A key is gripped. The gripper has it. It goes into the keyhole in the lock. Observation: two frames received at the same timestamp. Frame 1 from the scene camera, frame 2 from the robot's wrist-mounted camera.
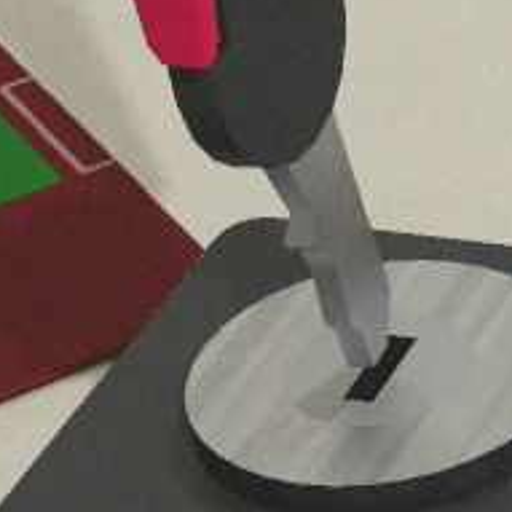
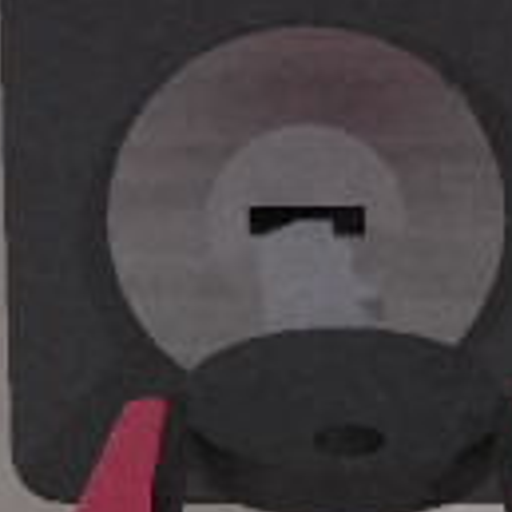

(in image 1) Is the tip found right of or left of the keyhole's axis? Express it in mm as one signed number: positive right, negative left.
-0.8
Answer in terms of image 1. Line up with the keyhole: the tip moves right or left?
Right
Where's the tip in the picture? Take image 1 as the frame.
(367, 356)
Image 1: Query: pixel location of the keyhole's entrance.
(380, 368)
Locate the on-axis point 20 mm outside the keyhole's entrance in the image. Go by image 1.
(339, 128)
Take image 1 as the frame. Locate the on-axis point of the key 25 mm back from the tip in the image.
(269, 61)
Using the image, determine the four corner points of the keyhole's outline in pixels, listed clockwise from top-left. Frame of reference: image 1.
(388, 335), (417, 338), (372, 403), (342, 399)
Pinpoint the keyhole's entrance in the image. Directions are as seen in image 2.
(306, 221)
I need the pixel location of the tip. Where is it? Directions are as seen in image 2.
(313, 234)
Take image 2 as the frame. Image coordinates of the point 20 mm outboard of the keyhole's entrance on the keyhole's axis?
(305, 311)
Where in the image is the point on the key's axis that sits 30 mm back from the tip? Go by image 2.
(344, 434)
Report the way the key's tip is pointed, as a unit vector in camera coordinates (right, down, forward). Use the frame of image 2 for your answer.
[-0.06, -0.31, 0.95]
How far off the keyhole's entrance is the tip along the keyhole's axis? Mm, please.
1.3 mm
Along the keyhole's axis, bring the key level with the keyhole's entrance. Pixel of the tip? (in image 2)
(313, 229)
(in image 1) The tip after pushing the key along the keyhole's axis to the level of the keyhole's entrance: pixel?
(370, 371)
